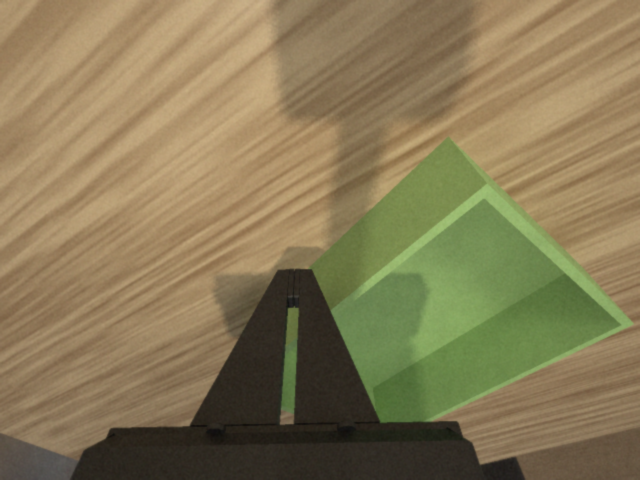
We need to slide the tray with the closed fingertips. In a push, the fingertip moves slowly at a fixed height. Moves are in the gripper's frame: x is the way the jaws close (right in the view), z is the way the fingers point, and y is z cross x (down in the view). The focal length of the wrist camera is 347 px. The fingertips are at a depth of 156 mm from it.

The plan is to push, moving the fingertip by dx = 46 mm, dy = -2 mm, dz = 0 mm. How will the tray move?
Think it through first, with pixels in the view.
The push goes from (295, 273) to (396, 269).
In the view, it goes mostly right.
The center of mass is at (403, 317). Projected to the push's height, it's at (409, 339).
The push's line passes above the center of mass.
Pushing right, above the center of mass, turns it clockwise.
Answer: It slides, and turns clockwise by about 15° (seen from above).
